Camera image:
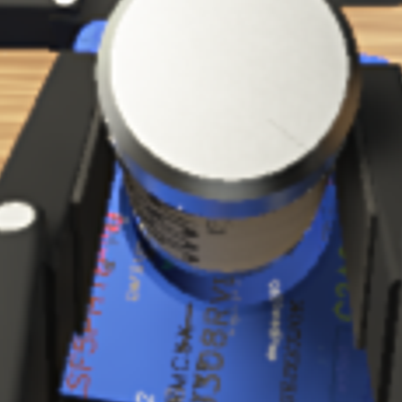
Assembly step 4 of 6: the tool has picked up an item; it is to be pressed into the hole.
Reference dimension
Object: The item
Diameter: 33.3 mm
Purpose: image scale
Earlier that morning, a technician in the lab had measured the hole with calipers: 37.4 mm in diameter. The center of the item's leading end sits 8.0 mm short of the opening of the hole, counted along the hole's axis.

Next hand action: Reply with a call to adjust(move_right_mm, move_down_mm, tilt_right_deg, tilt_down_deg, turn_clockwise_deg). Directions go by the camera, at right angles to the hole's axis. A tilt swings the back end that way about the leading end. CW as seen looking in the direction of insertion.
adjust(1.4, 0.6, 0, 0, 0)
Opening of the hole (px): [232, 195]
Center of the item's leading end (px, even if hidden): [224, 181]
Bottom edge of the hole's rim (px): [233, 304]
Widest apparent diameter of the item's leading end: 168 px
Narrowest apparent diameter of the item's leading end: 166 px
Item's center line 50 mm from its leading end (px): [228, 88]
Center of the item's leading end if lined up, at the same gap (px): [232, 184]
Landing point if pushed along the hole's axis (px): [224, 191]
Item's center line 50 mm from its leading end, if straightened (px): [228, 89]
